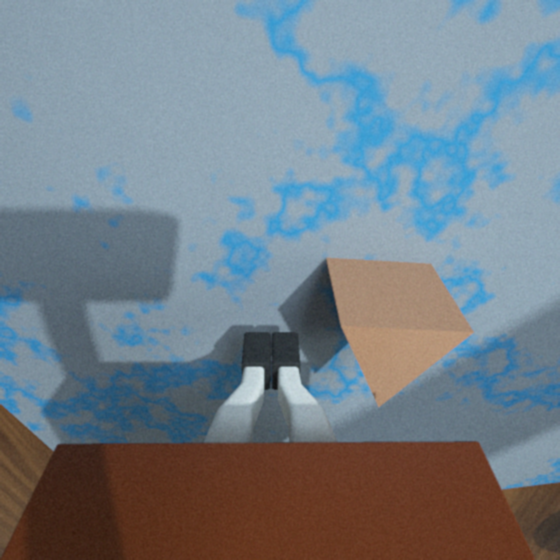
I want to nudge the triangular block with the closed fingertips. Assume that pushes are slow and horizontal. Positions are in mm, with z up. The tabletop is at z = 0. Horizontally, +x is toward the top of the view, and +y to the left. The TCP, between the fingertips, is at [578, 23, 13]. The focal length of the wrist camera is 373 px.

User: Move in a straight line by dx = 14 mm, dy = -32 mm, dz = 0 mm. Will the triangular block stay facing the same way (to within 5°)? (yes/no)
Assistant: yes
